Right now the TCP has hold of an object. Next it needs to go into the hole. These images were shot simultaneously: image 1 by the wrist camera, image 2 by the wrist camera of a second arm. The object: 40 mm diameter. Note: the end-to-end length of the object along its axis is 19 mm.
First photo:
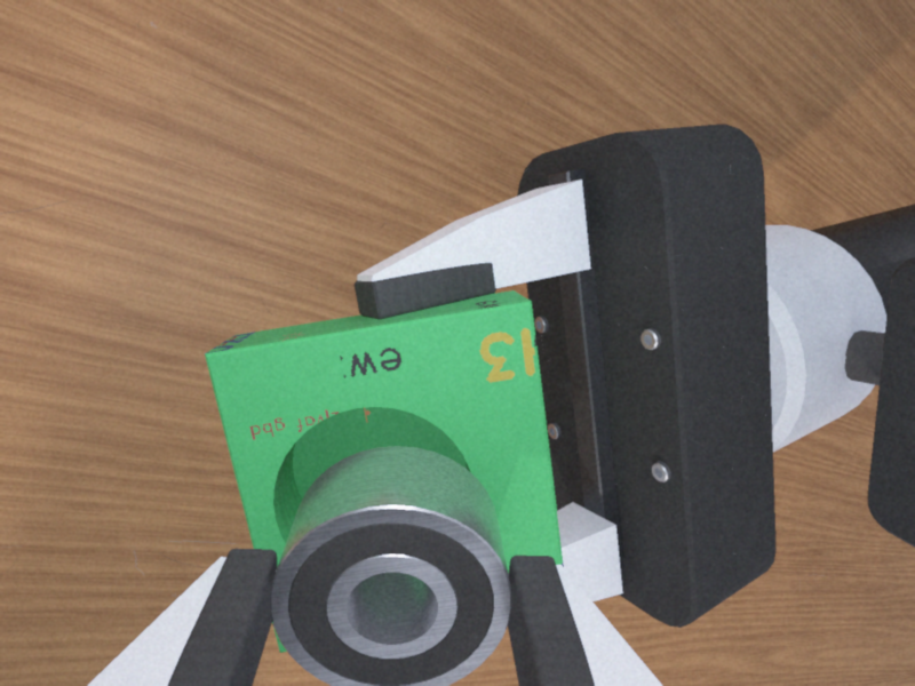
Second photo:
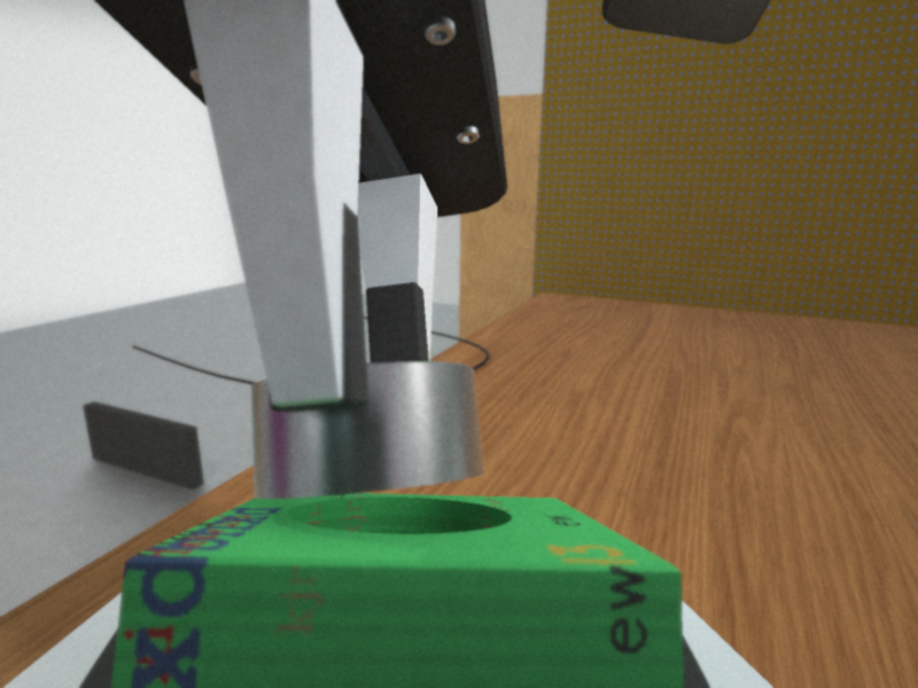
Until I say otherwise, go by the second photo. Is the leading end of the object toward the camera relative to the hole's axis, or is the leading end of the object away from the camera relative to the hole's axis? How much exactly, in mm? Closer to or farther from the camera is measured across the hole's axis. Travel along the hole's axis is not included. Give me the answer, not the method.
toward, 4 mm
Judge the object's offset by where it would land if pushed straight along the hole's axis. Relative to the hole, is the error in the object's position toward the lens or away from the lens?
Toward the lens
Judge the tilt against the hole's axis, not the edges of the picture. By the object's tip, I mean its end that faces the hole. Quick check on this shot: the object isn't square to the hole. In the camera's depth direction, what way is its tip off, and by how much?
Toward the camera, 2.9°
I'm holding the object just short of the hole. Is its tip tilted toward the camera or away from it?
Toward the camera.
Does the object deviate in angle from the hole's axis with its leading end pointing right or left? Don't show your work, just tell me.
right
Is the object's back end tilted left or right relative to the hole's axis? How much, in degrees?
left, 6.9°
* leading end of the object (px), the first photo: (397, 536)
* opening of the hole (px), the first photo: (375, 502)
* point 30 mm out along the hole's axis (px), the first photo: (363, 595)
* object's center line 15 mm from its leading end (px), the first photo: (393, 592)
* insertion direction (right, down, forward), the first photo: [-0.08, -0.20, 0.98]
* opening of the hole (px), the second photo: (401, 512)
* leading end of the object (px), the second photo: (372, 483)
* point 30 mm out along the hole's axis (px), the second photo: (408, 351)
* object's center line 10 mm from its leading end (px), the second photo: (369, 427)
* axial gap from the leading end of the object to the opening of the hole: 5 mm
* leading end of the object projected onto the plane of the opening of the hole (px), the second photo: (371, 514)
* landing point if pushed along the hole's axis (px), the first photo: (398, 522)
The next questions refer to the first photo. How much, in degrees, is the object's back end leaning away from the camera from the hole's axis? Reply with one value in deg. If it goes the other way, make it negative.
7.5
